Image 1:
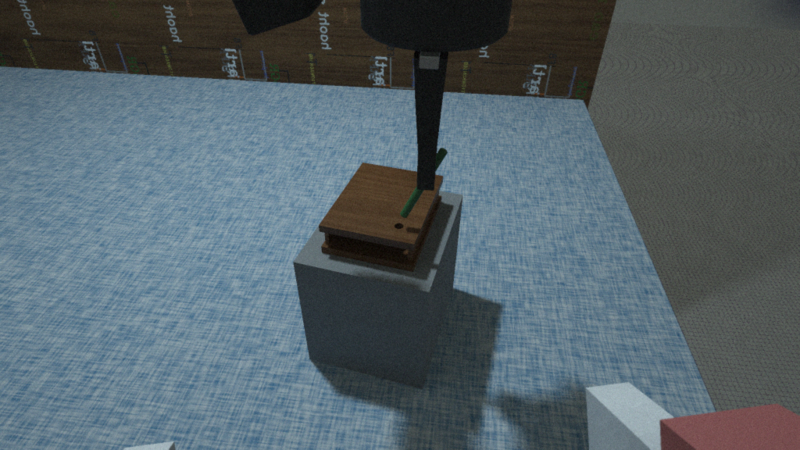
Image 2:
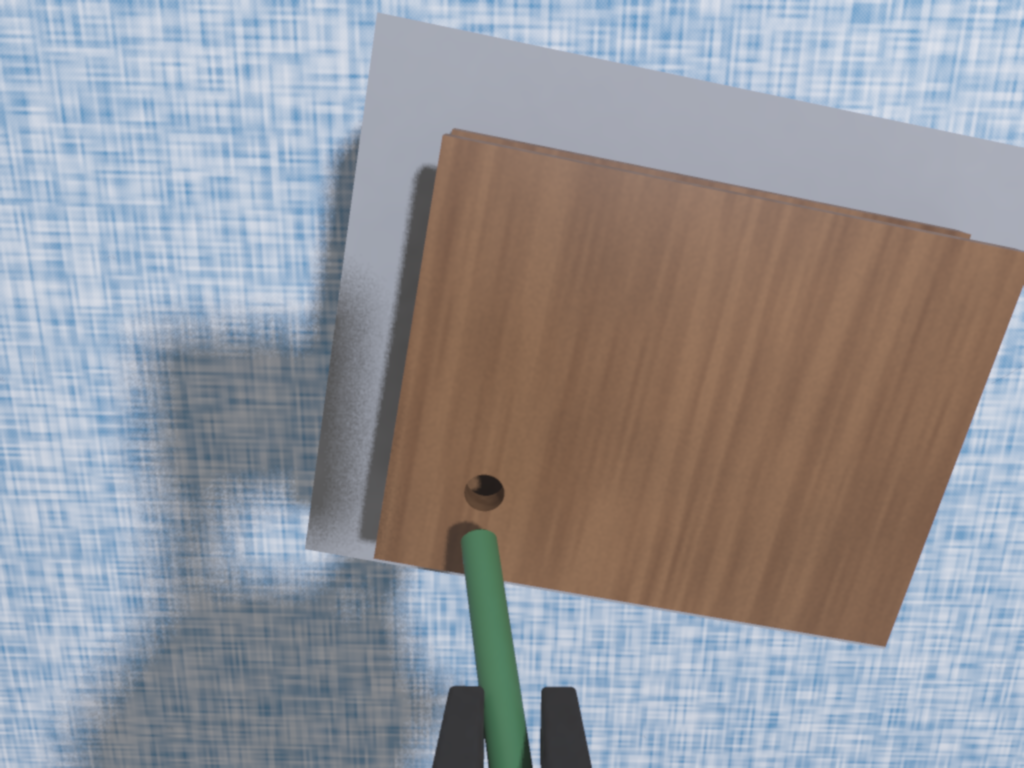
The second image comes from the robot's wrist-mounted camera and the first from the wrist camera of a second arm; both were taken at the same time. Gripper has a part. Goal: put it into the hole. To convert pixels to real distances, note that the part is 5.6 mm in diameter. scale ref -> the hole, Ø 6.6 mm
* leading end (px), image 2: (478, 536)
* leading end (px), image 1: (403, 215)
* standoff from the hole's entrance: 9.5 mm
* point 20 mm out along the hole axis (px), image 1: (399, 202)
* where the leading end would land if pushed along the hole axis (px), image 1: (402, 226)
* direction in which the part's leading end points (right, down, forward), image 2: [-0.14, -0.70, 0.69]
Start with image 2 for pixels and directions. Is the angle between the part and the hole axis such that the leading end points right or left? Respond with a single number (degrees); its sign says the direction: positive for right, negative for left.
-11
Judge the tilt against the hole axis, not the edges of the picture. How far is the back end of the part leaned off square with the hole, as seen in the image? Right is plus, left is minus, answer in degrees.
11°
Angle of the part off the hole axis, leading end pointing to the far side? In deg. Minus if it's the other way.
-26
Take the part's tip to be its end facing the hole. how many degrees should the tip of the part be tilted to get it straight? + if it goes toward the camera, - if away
-26°
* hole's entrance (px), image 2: (484, 493)
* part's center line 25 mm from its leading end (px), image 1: (421, 187)
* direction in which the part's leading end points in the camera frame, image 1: [-0.47, 0.75, 0.46]
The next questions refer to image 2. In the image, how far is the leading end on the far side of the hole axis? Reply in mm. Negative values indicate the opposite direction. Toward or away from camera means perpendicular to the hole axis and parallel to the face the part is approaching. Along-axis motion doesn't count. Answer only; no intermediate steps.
2.9
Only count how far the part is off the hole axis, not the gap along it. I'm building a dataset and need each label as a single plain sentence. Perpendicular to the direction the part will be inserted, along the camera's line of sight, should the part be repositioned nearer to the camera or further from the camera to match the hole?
It should be repositioned nearer to the camera.
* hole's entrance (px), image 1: (398, 226)
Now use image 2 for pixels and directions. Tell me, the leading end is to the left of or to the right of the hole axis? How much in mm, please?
0.4 mm left
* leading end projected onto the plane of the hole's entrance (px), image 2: (480, 509)
